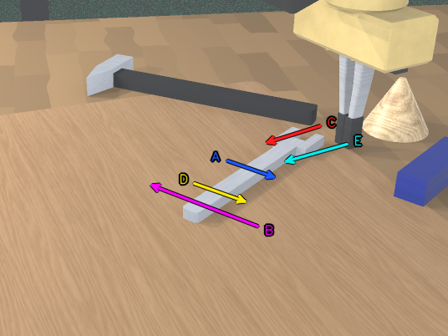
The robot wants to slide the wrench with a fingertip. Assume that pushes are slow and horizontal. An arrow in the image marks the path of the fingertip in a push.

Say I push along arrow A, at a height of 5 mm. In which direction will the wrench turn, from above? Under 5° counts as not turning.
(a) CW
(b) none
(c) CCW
c
